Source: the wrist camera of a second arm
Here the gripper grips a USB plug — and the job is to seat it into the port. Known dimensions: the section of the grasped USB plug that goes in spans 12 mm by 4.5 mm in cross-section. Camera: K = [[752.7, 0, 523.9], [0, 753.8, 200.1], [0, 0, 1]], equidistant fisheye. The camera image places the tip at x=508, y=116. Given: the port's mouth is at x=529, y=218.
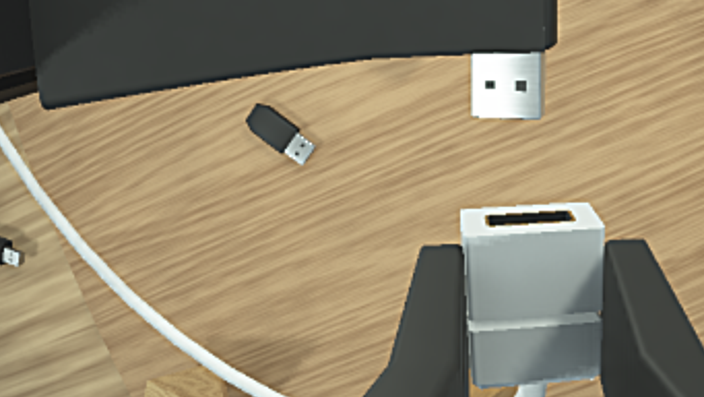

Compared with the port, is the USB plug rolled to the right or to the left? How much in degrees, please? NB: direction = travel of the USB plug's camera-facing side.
Left, 20 deg
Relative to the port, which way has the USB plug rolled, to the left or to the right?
Left
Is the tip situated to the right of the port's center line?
No
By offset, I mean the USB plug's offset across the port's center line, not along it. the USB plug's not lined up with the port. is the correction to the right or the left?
to the right
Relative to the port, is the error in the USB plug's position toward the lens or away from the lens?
Away from the lens
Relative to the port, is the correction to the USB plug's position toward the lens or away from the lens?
Toward the lens
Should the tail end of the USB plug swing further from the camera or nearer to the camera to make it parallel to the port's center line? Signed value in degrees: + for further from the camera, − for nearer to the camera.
1
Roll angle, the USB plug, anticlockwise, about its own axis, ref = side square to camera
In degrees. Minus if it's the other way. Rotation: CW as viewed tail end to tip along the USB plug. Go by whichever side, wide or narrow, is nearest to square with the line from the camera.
-14
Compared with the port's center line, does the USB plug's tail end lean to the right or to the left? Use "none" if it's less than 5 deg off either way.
none
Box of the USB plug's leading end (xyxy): [471, 112, 545, 120]
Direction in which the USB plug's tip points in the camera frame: [0.00, 0.95, 0.31]
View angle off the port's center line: 71 deg
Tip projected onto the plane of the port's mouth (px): x=510, y=178
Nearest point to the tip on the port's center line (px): x=528, y=144
